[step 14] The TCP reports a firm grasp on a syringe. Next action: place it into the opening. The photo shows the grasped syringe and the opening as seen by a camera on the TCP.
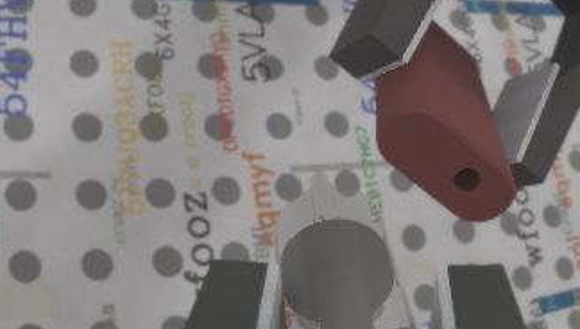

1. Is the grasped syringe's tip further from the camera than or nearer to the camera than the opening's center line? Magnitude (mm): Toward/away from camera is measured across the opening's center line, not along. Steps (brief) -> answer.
Leading end at (319, 179), opening at (467, 179)
Gap along the axis ≈ 2.5 mm
Pushed straight in, it lands at (319, 172)
Its miss has a component of 16.4 px nearer to the camera
Scale that way ≈ 4.27 px/mm
Offset = 16.4 / 4.27 = 3.8 mm
Final answer: 3.8 mm nearer

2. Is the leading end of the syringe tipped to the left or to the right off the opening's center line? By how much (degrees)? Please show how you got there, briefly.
Leading end at (319, 179)
30 mm back along its center line: (337, 279)
If it were straight, that would be at (308, 280)
The difference has a component of 29.1 px to the right
At about 6.32 px/mm, that's 29.1 / 6.32 = 4.6 mm
Its tail end leans asin(4.6 / 30) = 9° that way, so its leading end points to the left
Final answer: 9° left

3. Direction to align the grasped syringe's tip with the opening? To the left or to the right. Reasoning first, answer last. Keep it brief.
Leading end at (319, 179), opening at (467, 179)
Gap along the axis ≈ 2.5 mm
Pushed straight in, it lands at (319, 172)
Its miss has a component of 147.2 px to the left
Scale that way ≈ 5.14 px/mm
Offset = 147.2 / 5.14 = 28.6 mm
Final answer: right
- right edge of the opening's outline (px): (480, 178)
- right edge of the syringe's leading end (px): (328, 178)
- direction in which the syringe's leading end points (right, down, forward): [-0.12, -0.31, 0.94]
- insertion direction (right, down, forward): [0.03, -0.31, 0.95]
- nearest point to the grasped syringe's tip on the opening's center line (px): (468, 186)
